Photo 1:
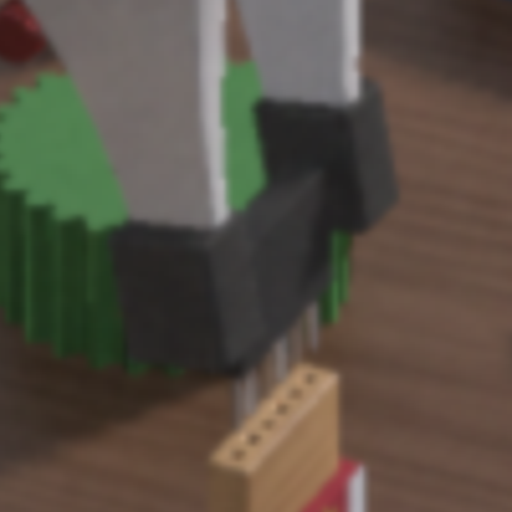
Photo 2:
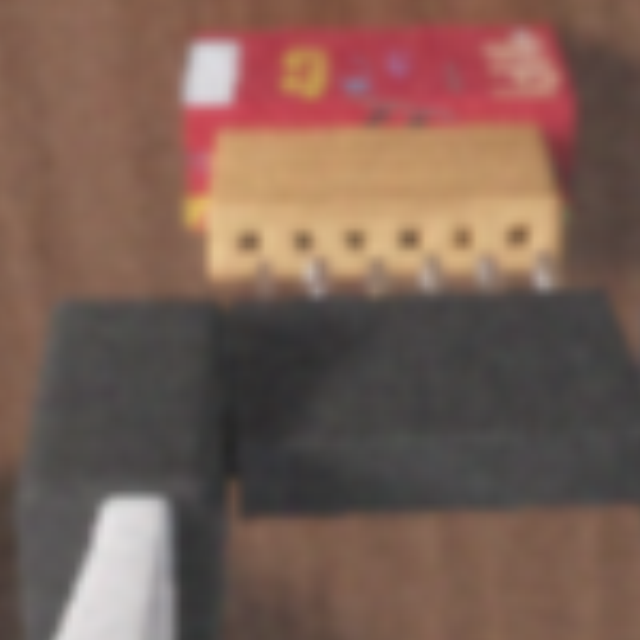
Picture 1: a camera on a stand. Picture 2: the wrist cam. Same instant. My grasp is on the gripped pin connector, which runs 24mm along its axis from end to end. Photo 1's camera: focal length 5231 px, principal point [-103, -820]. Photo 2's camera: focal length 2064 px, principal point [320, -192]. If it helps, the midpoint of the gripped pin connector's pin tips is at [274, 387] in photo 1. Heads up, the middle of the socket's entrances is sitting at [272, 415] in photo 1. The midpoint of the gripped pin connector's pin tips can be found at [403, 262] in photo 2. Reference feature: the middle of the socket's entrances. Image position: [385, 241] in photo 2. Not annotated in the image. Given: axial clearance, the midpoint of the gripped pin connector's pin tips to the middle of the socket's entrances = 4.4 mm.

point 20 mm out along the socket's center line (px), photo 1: [273, 260]
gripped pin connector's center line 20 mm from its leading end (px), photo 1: [269, 236]
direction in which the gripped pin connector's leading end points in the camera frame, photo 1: [0.05, 0.92, 0.39]
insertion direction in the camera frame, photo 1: [0.02, 0.94, 0.34]
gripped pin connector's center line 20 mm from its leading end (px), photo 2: [441, 431]
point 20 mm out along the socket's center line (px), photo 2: [396, 401]
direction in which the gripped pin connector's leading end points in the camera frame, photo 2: [-0.06, -0.23, 0.97]
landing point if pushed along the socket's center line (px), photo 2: [400, 232]
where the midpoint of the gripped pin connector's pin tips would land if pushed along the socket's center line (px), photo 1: [274, 421]

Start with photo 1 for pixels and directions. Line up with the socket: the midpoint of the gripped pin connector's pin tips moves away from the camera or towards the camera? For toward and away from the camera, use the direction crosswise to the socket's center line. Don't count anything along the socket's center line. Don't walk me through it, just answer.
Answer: away

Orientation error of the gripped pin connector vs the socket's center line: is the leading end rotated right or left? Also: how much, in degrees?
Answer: right, 2°

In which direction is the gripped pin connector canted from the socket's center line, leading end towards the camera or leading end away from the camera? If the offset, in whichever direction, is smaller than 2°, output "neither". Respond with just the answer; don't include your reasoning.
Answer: away

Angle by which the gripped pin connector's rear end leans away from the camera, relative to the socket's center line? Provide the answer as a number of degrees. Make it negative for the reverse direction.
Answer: -3

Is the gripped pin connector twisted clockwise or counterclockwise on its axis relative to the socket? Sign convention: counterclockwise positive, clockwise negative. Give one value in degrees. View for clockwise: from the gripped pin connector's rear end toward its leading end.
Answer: -1

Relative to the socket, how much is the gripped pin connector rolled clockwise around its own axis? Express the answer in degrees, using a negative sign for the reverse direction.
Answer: 1
